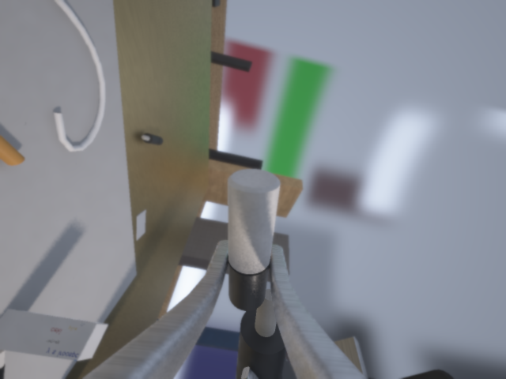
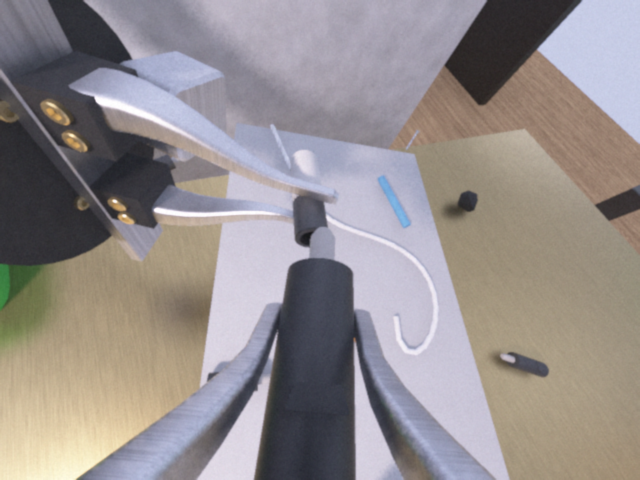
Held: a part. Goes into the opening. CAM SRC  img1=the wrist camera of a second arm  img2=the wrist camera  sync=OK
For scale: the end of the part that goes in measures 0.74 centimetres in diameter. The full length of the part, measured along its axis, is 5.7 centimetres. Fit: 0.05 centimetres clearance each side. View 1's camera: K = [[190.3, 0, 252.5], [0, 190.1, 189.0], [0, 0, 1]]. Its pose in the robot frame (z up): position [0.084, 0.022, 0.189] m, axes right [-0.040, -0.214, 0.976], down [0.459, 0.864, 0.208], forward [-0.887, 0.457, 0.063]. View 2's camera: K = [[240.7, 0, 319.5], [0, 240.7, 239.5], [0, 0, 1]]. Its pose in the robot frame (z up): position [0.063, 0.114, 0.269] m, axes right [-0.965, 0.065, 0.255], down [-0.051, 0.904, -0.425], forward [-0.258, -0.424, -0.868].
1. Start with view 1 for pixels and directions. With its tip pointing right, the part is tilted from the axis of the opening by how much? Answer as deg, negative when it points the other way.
1
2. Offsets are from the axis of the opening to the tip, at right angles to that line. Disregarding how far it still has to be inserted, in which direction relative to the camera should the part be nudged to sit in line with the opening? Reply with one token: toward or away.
toward
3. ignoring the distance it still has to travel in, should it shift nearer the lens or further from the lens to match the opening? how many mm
nearer the lens, 2 mm
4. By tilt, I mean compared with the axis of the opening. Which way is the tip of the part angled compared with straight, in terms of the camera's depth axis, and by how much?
Away from the camera, 10°
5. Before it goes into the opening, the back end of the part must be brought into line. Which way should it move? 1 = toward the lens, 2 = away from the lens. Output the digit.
2
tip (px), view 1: (269, 294)
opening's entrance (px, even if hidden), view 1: (247, 293)
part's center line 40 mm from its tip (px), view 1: (258, 372)
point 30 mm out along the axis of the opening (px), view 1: (244, 340)
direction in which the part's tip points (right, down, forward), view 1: [0.09, -0.95, -0.30]
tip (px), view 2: (323, 231)
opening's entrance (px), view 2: (312, 238)
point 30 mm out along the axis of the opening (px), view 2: (321, 331)
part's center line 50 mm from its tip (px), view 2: (307, 442)
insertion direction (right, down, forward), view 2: [-0.11, -0.82, 0.56]
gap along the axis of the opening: 2 mm
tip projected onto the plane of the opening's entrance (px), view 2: (322, 225)
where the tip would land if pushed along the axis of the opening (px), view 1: (270, 289)
